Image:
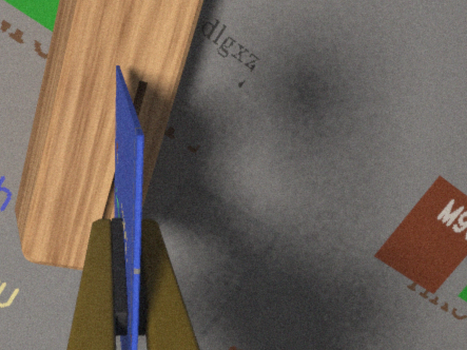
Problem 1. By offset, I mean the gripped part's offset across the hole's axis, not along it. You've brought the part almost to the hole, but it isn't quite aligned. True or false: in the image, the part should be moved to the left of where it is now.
False

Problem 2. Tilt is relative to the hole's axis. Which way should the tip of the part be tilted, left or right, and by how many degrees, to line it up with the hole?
Left, 10 degrees

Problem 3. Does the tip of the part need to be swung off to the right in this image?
No.

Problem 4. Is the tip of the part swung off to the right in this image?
Yes.

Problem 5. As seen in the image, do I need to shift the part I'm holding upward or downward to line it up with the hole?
downward

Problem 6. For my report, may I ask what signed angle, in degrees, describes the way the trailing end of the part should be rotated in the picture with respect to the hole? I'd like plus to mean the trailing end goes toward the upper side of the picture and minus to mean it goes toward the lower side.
-3°

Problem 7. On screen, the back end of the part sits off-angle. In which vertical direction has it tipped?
Up

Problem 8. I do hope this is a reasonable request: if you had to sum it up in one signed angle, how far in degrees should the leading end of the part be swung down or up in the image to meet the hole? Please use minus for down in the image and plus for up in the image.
+3°

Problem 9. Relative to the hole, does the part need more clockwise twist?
Yes.

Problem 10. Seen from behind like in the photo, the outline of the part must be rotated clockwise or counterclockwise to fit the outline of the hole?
clockwise

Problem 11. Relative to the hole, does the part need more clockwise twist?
Yes.
